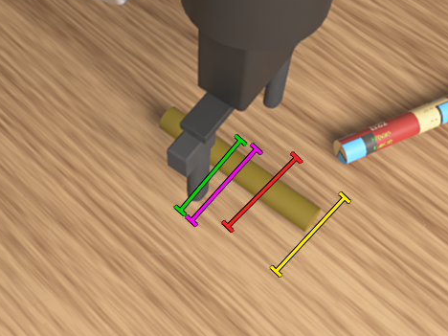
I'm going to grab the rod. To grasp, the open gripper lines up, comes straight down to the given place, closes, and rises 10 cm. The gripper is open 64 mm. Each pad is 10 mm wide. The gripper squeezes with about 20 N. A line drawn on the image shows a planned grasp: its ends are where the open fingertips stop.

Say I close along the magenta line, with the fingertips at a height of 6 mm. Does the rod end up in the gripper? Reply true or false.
true
